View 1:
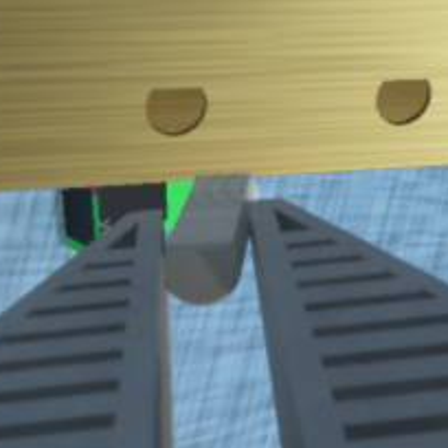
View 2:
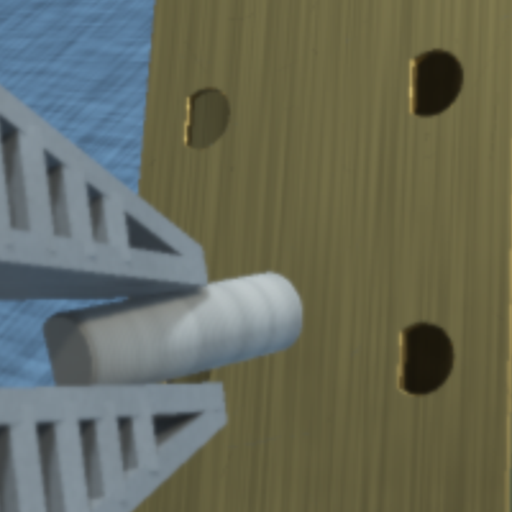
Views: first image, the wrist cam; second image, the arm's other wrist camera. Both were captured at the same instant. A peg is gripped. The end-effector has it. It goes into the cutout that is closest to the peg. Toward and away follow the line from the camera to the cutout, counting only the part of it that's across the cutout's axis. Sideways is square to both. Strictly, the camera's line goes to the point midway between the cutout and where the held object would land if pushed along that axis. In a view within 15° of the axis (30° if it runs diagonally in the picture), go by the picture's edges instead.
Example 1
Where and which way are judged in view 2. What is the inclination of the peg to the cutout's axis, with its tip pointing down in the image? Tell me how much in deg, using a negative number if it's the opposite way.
-21
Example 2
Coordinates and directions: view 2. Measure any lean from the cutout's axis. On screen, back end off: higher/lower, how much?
Lower, 21°
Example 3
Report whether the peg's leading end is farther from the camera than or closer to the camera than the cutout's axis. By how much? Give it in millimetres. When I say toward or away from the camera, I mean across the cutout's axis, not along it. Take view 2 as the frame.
0.7 mm farther
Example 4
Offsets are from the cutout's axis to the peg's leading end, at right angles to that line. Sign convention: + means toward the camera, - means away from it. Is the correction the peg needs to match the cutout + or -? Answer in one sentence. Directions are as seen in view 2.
The correction is +.
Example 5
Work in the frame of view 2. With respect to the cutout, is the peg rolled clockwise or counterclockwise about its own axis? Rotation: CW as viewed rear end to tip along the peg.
Counterclockwise
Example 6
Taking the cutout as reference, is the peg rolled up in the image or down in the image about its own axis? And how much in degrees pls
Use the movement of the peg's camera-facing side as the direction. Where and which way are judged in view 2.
7° up
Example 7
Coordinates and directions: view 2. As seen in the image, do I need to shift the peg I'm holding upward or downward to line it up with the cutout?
upward
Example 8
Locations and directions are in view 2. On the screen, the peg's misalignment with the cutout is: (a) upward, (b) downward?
(b) downward
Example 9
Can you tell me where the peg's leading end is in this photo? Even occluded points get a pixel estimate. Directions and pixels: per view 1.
(225, 192)
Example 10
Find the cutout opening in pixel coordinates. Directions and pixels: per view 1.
(176, 106)
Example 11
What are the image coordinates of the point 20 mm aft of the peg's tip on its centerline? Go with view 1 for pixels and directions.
(211, 233)
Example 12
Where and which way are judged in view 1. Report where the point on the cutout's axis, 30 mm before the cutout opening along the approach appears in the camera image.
(215, 175)
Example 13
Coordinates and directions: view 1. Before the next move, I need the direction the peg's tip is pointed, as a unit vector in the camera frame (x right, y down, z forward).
[0.05, -0.17, 0.98]
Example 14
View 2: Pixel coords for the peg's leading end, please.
(274, 311)
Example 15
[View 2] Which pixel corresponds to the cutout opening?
(420, 358)
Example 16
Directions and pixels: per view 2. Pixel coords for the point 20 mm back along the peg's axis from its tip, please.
(157, 338)
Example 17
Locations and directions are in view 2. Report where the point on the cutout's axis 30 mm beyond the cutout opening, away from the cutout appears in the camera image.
(315, 319)
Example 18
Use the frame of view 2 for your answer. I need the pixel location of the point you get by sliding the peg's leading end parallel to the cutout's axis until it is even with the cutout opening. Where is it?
(414, 362)
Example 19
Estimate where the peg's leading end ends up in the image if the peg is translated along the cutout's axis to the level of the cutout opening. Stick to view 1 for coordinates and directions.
(173, 101)
